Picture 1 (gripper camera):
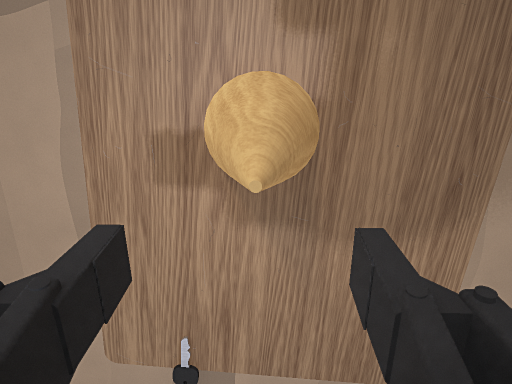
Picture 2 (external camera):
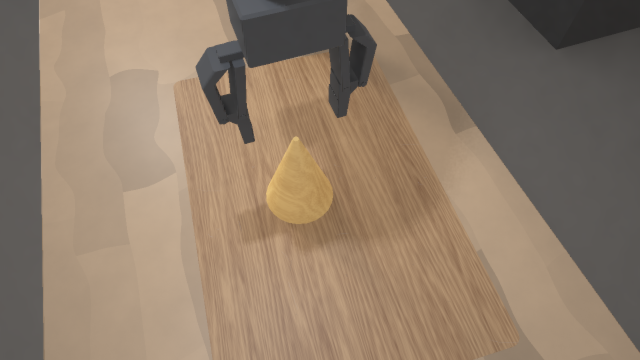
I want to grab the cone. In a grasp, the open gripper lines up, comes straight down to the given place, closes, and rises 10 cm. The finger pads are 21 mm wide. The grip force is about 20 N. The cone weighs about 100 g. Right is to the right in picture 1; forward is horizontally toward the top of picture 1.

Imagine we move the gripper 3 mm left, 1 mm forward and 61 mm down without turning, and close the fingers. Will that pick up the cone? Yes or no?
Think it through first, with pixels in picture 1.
Open fingertips: (165, 184) and (319, 186)
Their height above the table: 79 mm
Way in: clear.
The fingers overlap it by 23 mm from their tips.
Width at the pads: 20 mm
Once gripped, the pads press on it about 20° from head-on.
Weight: about 100 g
Center of mass: (260, 141), 4 mm horizontally from the middle of where it's gripped
The pads can hold that.
Answer: Yes

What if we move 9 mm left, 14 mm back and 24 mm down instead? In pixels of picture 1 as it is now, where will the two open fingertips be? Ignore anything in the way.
(130, 252) and (313, 255)

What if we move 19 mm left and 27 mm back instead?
(87, 317) and (292, 321)

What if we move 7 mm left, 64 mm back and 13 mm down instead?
(142, 365) and (315, 369)

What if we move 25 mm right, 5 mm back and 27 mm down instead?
(213, 231) and (399, 233)

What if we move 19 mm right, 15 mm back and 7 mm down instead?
(191, 279) and (397, 283)

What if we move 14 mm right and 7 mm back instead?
(172, 270) and (393, 274)

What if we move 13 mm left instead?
(89, 252) and (311, 256)
